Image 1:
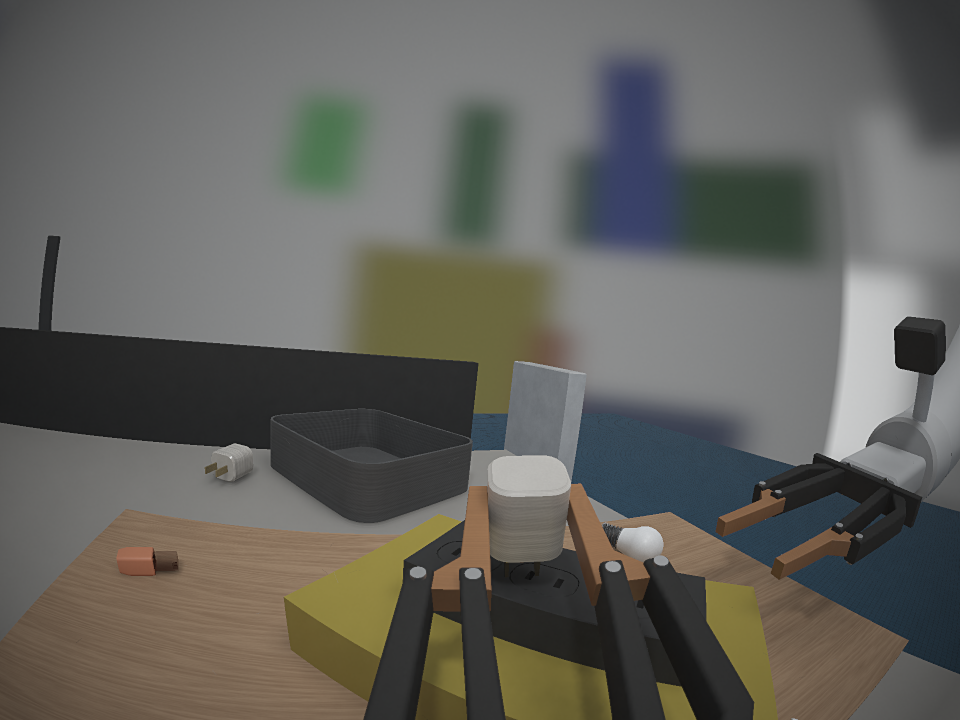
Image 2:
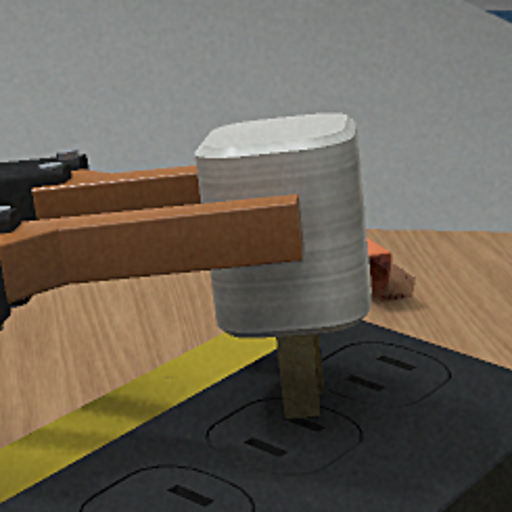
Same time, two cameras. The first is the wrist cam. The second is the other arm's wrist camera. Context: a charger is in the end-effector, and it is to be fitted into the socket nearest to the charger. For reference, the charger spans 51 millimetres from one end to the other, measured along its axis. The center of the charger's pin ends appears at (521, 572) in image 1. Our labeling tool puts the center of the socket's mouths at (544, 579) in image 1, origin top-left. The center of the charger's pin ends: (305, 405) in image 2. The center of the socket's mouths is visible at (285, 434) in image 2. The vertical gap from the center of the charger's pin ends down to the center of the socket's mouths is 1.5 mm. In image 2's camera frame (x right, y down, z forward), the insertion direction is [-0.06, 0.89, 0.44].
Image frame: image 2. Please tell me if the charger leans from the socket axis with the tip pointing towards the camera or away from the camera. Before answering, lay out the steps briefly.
If it were straight, the charger would be seen about 64° from end-on
It's seen about 70° from end-on
Its upper end leans 70 - 64 = 6° away from the camera, so its tip points towards the camera
=> Towards
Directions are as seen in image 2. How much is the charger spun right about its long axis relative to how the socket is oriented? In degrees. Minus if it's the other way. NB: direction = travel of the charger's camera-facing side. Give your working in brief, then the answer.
Across its tip, its midline runs from (288, 406) to (322, 404)
Matched to the socket, that would run from (290, 403) to (320, 407)
So it's rolled about 28° right
=> 28
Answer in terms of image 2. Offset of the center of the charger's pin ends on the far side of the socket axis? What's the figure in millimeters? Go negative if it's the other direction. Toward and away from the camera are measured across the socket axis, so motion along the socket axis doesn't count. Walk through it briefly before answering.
Image 2: tip at (305, 405), socket at (285, 434)
Image 1: tip at (521, 572), socket at (544, 579)
Let g be the gap along the axis, d the offset away from image 2's camera, and s the offset to the right in image 2
s ≈ 3.0 mm
In image 2 it looks 5.8 mm out along the axis: 0.89 g + 0.46 d = 5.8
In image 1 it looks -10.2 mm across the axis (right is positive): -0.96 d - 0.27 s = -10.2
Solving: g = 1.5 mm, d = 9.8 mm
=> 9.8
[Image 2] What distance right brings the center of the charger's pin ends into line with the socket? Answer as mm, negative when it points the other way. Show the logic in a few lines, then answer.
Tip at (305, 405), socket at (285, 434)
Gap along the axis ≈ 1.5 mm
Pushed straight in, it lands at (304, 412)
Its miss has a component of 16.4 px right
Scale that way ≈ 5.56 px/mm
Offset = 16.4 / 5.56 = 2.9 mm
=> -2.9
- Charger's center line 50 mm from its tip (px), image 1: (528, 474)
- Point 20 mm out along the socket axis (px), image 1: (552, 538)
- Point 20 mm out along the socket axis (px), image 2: (297, 332)
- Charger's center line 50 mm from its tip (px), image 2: (276, 135)
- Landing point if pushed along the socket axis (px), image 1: (520, 575)
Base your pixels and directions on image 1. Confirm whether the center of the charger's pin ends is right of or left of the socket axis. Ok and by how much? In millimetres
Left, 10.2 mm
